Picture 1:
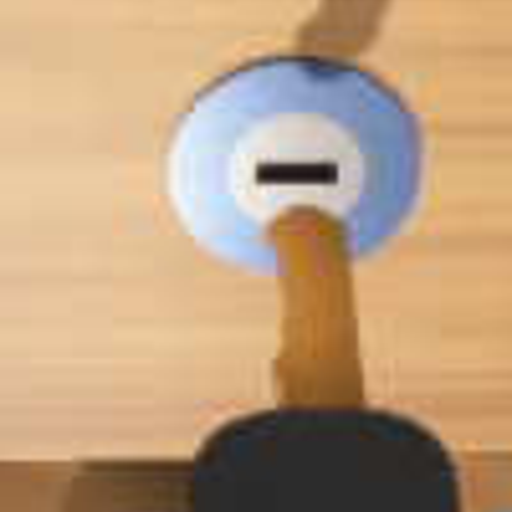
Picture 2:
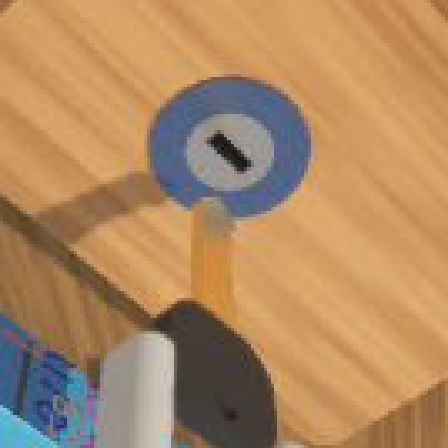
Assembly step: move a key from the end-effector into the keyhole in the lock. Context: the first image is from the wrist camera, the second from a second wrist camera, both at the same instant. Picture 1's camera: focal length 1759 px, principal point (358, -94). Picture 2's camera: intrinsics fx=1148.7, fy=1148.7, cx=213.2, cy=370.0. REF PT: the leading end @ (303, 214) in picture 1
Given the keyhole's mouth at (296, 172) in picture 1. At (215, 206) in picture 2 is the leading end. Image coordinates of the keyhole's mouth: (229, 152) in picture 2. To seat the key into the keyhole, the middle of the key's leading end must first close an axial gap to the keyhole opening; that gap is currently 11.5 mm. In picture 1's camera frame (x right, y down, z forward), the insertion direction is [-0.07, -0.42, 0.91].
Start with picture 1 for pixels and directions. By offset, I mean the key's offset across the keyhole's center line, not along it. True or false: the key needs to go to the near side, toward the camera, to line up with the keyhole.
False
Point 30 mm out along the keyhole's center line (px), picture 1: (310, 375)
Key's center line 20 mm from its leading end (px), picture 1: (313, 357)
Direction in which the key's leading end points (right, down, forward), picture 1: [-0.07, -0.42, 0.91]
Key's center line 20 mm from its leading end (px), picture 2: (215, 291)
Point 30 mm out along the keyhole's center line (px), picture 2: (232, 272)
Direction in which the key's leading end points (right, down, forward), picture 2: [0.00, -0.67, 0.74]
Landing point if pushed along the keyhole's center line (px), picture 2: (214, 163)
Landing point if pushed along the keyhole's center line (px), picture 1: (298, 146)
